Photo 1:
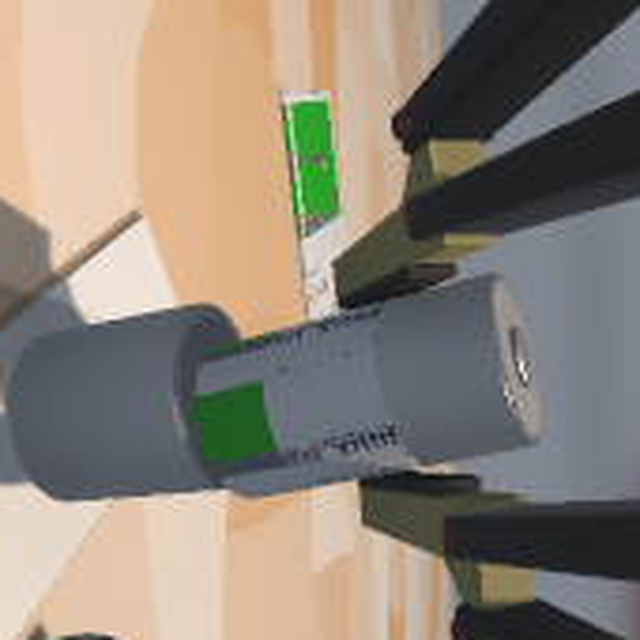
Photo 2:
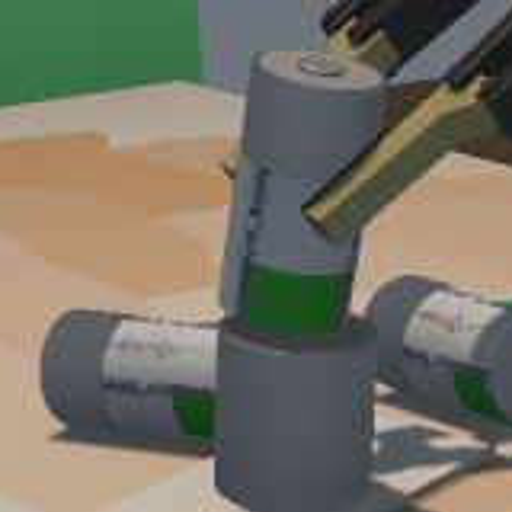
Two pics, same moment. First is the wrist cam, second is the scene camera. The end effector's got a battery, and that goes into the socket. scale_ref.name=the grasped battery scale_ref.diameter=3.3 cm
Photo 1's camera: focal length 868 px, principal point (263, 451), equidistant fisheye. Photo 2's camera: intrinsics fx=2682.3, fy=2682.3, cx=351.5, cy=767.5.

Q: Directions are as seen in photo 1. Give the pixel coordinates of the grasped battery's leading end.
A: (238, 422)

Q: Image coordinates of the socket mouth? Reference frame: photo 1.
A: (219, 395)

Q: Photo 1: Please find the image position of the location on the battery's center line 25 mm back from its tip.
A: (344, 397)

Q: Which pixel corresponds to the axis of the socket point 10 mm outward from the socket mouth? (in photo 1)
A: (262, 389)

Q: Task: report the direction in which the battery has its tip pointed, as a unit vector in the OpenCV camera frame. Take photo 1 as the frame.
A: [-0.86, 0.18, 0.48]

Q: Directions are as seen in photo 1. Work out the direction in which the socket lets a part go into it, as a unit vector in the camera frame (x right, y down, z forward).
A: [-0.91, 0.09, 0.41]

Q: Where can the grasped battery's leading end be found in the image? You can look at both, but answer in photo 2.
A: (282, 309)

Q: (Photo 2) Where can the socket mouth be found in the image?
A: (298, 328)

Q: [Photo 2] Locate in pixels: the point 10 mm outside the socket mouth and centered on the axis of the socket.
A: (299, 288)

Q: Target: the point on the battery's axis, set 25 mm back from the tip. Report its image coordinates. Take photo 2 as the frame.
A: (297, 214)

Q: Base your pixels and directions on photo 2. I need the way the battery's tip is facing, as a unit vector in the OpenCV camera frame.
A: [-0.16, 0.85, 0.50]

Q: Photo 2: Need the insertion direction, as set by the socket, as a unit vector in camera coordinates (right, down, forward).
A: [-0.05, 0.89, 0.46]

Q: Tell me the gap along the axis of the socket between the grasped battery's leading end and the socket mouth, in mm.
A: 3

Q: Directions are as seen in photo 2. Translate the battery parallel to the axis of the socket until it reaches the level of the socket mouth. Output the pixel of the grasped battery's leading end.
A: (282, 321)

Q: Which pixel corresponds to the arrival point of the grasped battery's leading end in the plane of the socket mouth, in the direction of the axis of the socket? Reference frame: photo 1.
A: (225, 424)

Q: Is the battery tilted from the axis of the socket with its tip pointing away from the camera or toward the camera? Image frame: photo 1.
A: Away

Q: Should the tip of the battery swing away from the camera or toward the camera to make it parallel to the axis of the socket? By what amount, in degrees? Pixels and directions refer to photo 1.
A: 4.4° toward

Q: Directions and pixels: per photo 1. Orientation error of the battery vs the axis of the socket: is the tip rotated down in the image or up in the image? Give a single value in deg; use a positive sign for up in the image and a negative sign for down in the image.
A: -5.7

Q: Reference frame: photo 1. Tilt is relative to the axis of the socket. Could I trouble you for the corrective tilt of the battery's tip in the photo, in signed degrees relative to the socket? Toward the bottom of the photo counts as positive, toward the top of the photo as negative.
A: -5.7°

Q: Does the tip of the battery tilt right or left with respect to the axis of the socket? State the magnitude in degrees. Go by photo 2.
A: 6.6° left

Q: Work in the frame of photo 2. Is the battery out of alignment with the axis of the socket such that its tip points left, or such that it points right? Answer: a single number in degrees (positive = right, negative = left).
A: -6.6

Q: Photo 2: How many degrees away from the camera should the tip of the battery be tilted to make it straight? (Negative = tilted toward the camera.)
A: -2.9°

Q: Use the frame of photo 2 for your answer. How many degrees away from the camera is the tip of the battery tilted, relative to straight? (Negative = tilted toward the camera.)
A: 2.9°
